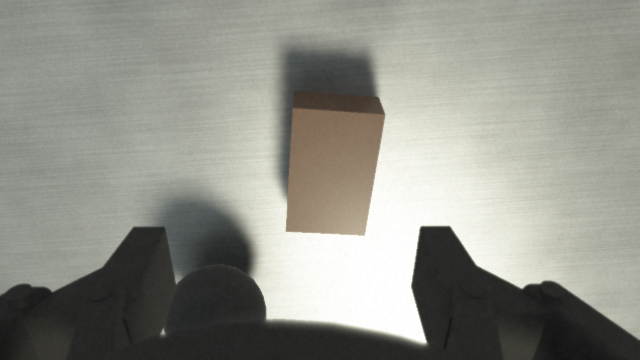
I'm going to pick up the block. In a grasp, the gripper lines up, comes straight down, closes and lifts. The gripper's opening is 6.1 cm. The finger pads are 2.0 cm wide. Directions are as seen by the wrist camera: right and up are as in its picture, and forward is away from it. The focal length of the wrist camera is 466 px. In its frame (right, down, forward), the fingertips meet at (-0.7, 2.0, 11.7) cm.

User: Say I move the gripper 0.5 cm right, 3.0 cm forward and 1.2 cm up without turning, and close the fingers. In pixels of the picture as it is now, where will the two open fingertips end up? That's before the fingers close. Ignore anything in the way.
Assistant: (218, 205) and (411, 205)

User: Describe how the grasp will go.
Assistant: The fingers miss it, and close on air.

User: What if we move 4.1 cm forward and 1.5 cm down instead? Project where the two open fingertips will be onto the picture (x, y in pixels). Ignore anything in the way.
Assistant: (210, 284) and (390, 282)

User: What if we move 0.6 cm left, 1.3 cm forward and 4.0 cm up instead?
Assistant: (163, 106) and (382, 107)

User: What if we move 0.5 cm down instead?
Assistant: (171, 277) and (414, 276)

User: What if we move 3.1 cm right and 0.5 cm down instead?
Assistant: (294, 279) and (535, 277)

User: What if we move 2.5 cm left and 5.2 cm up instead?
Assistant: (70, 49) and (315, 51)

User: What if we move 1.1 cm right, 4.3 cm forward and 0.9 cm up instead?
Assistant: (242, 210) and (419, 209)
